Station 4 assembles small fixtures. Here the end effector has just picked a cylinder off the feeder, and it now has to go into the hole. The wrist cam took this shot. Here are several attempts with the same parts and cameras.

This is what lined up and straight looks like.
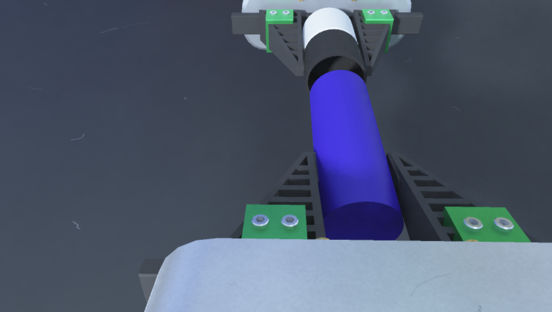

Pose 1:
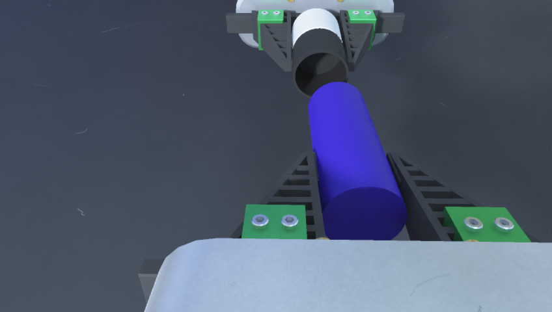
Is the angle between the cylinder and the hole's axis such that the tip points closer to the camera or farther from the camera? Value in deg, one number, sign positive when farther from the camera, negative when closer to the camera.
8

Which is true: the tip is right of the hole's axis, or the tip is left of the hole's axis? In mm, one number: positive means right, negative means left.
6

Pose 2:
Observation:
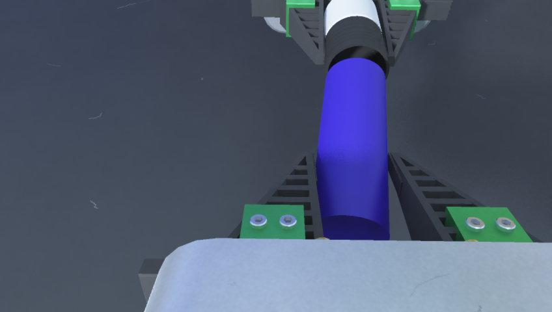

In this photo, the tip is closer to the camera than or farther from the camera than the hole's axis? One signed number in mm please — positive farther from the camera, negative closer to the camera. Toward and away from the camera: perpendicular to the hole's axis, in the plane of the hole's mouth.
-2

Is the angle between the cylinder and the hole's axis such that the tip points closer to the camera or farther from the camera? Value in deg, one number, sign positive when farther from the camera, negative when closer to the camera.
-5

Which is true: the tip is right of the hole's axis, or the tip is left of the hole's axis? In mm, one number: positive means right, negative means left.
-1

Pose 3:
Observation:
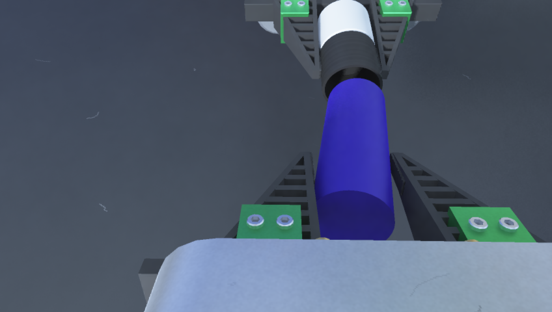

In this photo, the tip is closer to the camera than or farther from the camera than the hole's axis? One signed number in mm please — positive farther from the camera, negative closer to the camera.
-3

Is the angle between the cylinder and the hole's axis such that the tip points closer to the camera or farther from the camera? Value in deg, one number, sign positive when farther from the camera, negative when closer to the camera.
18

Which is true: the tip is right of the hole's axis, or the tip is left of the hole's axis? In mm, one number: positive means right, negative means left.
1
